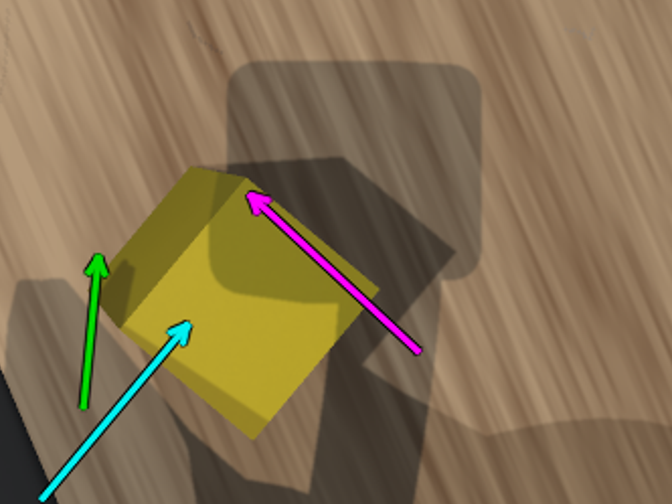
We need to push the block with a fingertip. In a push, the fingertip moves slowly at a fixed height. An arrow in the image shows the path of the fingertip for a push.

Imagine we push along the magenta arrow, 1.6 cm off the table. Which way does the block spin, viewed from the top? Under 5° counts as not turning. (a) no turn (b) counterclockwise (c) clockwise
b
